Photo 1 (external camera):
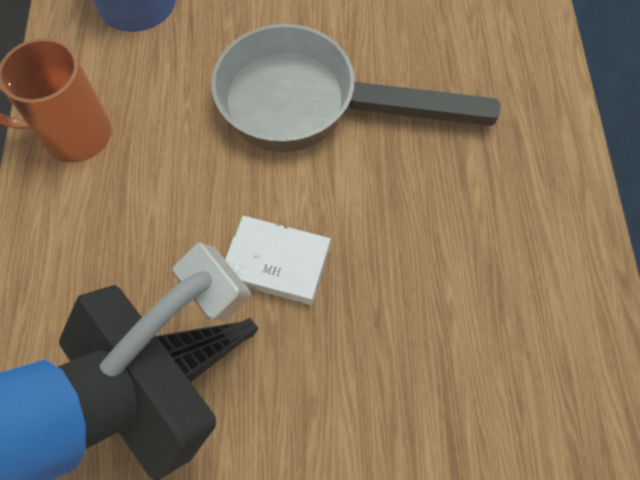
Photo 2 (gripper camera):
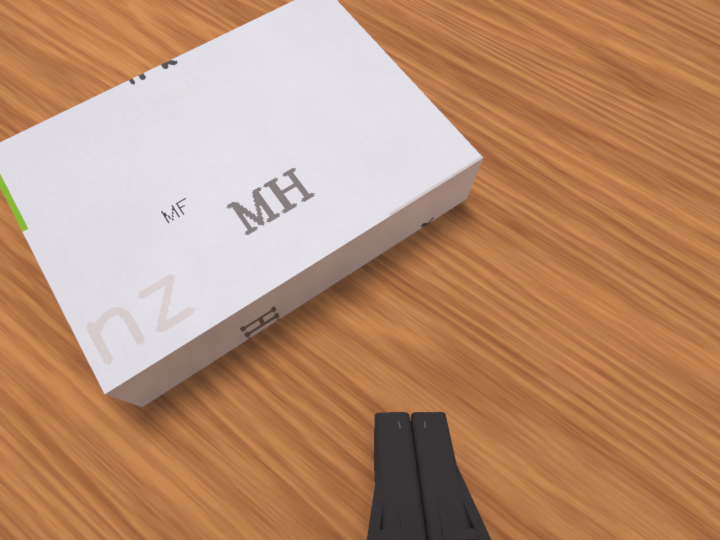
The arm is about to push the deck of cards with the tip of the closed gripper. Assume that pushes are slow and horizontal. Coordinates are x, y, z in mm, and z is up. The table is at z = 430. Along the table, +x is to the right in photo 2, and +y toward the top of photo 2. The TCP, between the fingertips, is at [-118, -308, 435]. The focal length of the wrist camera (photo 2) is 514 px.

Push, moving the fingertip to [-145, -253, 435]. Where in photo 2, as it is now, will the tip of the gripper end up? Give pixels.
[277, 177]

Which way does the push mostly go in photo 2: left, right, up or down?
up

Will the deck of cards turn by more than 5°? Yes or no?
Yes
